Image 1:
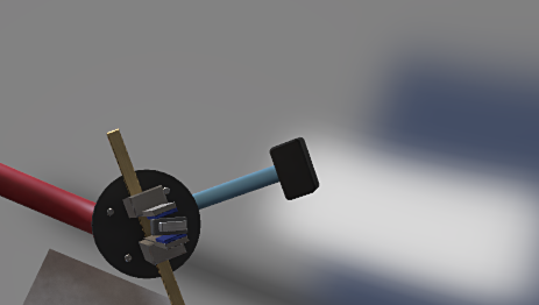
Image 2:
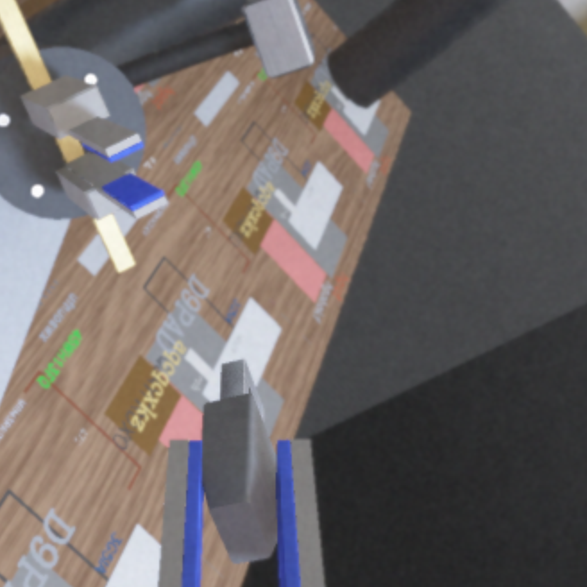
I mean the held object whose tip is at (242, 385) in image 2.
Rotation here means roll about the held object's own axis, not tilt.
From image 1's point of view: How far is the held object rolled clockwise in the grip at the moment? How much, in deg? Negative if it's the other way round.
17

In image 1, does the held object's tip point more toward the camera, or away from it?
Toward

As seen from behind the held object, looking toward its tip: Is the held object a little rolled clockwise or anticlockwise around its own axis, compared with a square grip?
Anticlockwise

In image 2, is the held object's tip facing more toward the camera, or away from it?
Away
